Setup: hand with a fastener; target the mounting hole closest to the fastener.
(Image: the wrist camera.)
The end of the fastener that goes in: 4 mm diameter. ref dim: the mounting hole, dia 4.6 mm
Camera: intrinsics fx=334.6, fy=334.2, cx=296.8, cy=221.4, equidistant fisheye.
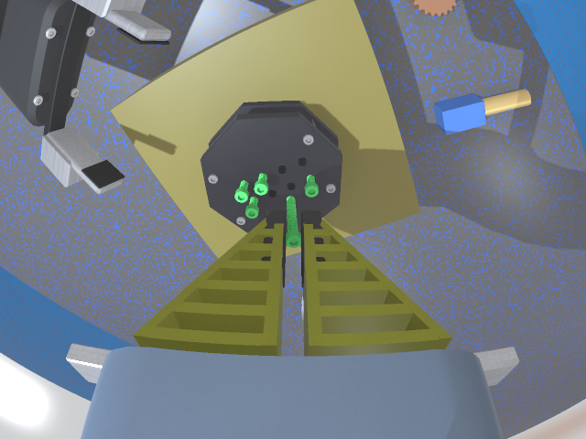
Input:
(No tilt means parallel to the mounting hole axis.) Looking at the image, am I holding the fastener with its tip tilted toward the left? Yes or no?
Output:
Yes
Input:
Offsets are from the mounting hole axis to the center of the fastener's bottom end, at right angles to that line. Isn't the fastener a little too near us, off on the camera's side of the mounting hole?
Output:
Yes
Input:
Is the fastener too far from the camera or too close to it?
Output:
Too close to the camera, by 3 mm.
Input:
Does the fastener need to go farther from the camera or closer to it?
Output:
Farther from the camera, by 3 mm.
